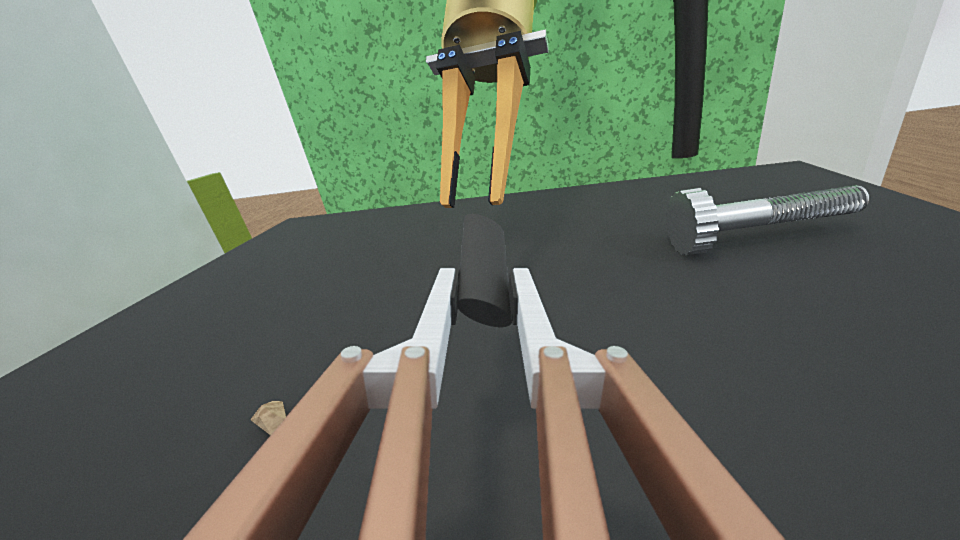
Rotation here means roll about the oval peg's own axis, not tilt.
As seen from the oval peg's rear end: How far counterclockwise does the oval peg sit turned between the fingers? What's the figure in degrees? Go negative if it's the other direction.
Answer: -30

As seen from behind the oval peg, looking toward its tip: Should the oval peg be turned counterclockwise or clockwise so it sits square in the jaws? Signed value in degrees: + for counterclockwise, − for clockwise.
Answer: 30

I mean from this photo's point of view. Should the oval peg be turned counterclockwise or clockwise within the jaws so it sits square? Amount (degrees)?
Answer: 30 degrees counterclockwise
